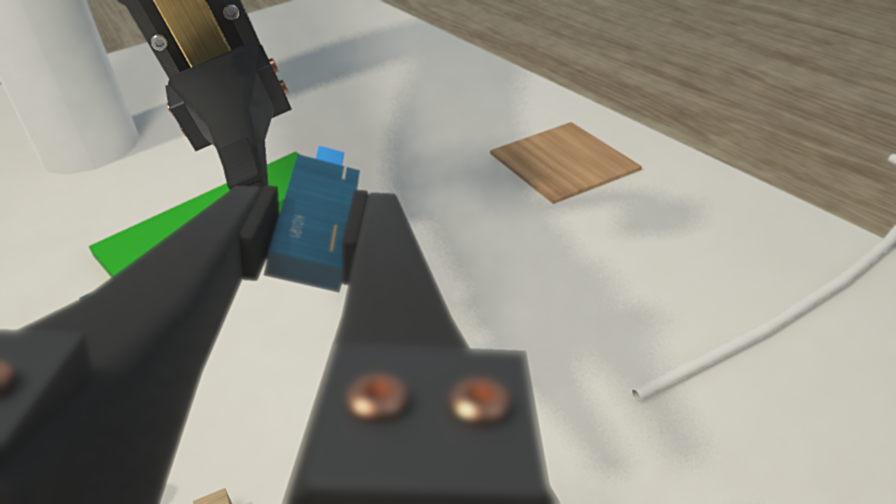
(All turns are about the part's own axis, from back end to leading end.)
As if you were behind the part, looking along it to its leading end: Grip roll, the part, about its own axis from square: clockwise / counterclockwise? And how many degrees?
14.2 degrees clockwise

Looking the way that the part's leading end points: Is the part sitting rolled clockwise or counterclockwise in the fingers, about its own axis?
Clockwise

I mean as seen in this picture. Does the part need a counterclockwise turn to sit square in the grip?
Yes
